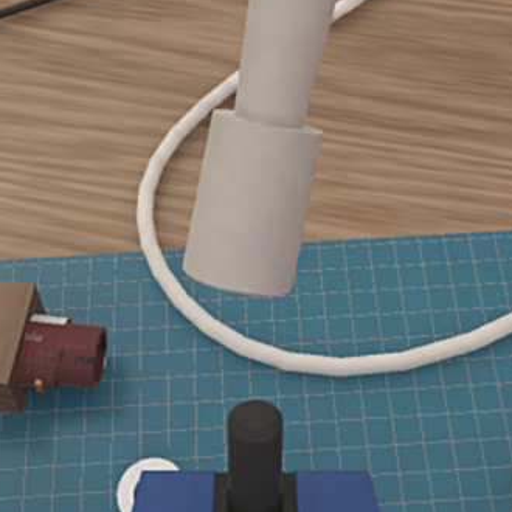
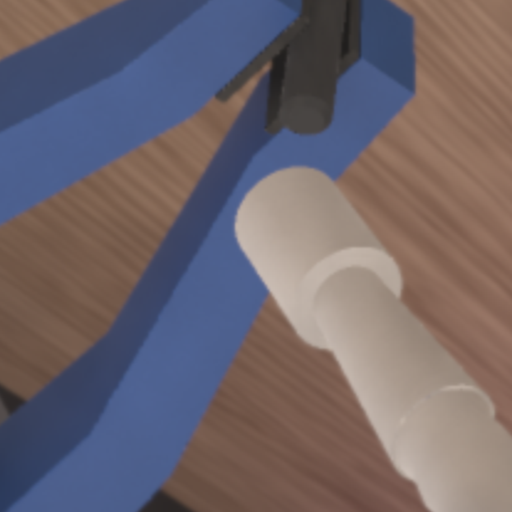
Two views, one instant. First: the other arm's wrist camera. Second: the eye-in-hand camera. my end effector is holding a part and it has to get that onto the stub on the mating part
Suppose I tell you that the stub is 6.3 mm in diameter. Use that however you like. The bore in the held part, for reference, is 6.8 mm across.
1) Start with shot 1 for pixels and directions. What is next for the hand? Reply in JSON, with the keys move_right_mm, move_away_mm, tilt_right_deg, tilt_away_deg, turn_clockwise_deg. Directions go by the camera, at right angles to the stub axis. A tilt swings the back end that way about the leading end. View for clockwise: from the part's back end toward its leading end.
{"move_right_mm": 2.0, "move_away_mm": -2.0, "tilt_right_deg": -11, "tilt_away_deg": -27, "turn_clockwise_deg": 0}
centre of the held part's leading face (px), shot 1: [236, 279]
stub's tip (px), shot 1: [255, 414]
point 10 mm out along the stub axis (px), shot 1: [255, 348]
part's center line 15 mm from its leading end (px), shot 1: [264, 142]
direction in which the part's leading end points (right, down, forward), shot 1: [-0.19, 0.98, 0.04]
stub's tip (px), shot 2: [305, 120]
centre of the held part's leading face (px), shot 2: [287, 214]
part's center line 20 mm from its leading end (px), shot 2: [357, 313]
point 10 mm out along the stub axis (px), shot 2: [296, 181]
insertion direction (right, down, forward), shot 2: [-0.04, -0.60, 0.80]
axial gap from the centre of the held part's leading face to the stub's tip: 18 mm
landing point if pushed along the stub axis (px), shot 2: [302, 102]
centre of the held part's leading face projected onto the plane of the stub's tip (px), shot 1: [237, 401]

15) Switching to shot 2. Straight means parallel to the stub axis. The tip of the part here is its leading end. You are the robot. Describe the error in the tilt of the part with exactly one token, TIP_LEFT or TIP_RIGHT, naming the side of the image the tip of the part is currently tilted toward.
TIP_LEFT

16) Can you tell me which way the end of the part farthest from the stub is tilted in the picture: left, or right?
Right

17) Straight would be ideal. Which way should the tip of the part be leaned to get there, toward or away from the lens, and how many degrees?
Toward the lens, 16.6°

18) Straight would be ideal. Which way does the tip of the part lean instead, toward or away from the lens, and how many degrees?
Away from the lens, 16.6°
